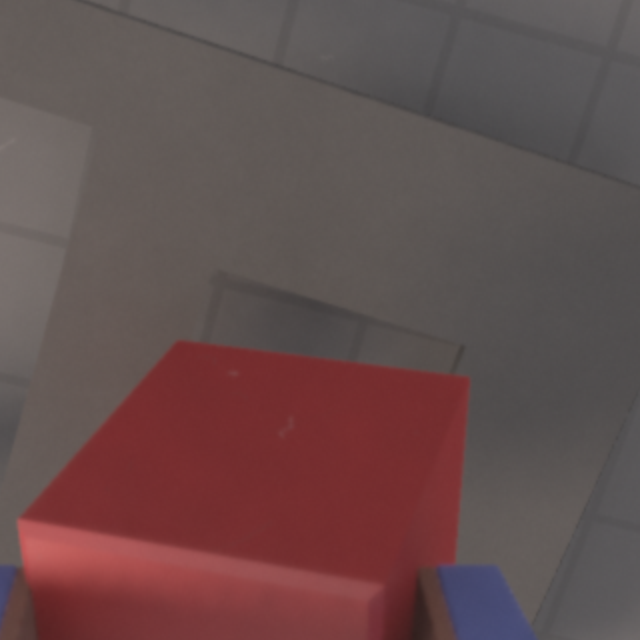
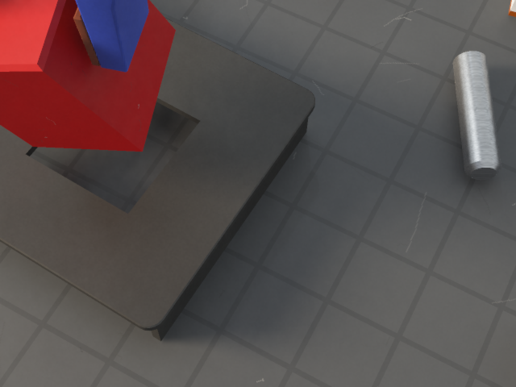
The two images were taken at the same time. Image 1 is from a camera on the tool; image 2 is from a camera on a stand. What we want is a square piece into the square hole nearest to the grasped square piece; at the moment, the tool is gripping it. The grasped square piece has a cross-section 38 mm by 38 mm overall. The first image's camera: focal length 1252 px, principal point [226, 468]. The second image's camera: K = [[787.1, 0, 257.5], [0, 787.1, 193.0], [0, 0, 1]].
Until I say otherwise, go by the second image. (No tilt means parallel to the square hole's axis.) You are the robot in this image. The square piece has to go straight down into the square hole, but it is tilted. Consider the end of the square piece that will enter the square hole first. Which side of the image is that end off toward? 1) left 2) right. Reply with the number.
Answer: 2
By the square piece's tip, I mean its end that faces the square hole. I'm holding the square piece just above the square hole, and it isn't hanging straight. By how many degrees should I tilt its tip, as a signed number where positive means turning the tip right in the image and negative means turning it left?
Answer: -23.5°
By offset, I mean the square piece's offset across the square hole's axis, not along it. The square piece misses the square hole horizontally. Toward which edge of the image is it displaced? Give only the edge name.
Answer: right
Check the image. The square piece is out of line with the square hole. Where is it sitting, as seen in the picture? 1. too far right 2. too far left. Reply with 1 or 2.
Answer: 1
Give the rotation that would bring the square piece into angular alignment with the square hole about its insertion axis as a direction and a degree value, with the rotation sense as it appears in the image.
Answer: clockwise 17.8 deg
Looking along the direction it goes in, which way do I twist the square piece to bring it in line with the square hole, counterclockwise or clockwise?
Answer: Twist it 17.8° clockwise.
